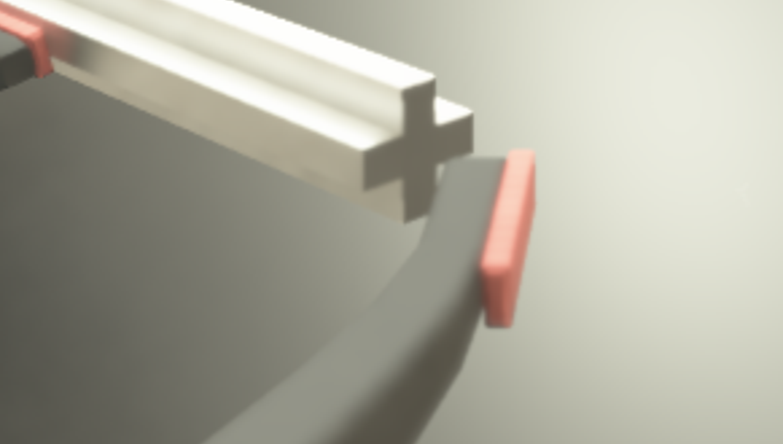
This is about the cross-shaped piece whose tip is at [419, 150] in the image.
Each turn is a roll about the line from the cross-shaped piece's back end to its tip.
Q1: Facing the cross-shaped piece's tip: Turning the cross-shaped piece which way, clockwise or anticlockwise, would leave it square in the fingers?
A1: Anticlockwise
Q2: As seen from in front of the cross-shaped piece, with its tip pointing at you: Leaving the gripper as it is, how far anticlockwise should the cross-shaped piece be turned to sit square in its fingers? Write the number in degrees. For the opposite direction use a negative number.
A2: 12
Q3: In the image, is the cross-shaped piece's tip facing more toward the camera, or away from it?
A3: Toward
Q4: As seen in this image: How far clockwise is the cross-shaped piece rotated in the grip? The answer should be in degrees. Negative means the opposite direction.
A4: 12
